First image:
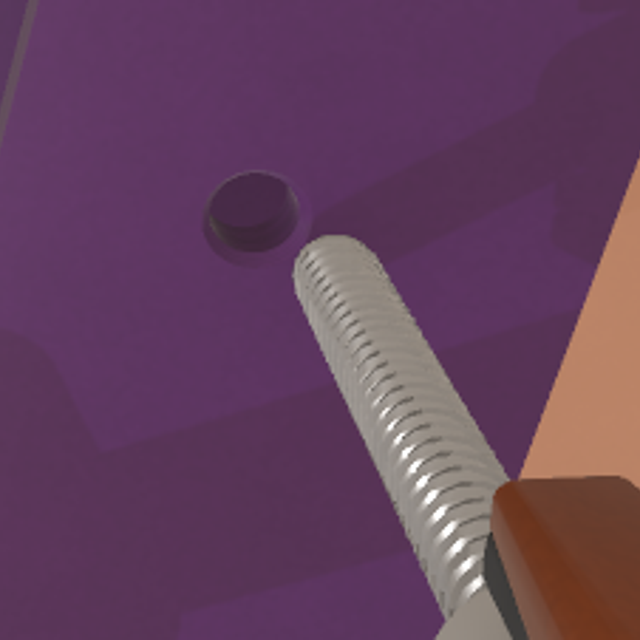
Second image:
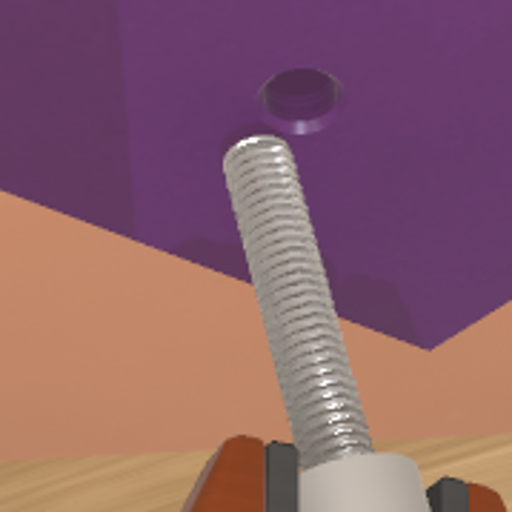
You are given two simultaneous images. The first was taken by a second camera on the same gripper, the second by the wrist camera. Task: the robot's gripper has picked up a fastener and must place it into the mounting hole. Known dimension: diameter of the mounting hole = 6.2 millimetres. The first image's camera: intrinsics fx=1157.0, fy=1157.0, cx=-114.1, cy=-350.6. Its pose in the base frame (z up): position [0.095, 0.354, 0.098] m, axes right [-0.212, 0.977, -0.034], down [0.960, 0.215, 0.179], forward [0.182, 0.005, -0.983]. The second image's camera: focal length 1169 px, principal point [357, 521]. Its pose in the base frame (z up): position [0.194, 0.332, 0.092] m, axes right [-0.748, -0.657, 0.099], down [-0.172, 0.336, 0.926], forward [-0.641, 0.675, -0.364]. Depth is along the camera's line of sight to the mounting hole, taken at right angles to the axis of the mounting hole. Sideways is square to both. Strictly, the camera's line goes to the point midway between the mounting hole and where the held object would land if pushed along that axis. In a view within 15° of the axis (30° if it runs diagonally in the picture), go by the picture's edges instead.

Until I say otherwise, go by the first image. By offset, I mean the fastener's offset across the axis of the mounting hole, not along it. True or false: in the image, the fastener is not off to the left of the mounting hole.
True

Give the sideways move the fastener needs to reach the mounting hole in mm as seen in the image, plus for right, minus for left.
-3.3 mm

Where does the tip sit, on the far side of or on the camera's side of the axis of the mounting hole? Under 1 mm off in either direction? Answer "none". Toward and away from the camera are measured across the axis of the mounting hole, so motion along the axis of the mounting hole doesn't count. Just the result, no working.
Far side

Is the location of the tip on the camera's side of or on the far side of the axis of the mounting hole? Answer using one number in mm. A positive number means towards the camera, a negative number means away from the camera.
-3.9

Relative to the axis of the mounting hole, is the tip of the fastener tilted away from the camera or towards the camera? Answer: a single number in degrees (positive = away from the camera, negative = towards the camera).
8

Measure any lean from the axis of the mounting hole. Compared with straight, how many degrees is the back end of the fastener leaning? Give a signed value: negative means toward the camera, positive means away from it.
-8°

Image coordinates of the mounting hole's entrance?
[257, 219]

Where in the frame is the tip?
[336, 274]

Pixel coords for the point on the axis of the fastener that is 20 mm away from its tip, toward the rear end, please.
[456, 504]

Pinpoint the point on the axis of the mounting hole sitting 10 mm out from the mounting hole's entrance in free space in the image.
[303, 328]

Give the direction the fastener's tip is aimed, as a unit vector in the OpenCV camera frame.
[0.08, -0.04, 1.00]

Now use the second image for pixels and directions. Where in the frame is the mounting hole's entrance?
[301, 102]

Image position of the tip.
[256, 157]

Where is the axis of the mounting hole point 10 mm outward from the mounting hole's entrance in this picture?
[311, 203]

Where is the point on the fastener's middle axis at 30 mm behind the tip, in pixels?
[342, 478]

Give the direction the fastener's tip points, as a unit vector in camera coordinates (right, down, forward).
[-0.24, -0.91, 0.33]

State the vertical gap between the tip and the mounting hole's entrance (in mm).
2.6 mm

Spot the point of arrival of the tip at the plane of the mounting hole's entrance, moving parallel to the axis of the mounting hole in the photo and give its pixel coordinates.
[254, 131]

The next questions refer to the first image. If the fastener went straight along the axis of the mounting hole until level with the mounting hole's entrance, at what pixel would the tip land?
[322, 248]

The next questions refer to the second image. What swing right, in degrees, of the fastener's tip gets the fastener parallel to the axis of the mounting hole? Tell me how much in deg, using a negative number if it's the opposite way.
8

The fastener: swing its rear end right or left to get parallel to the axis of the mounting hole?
Left
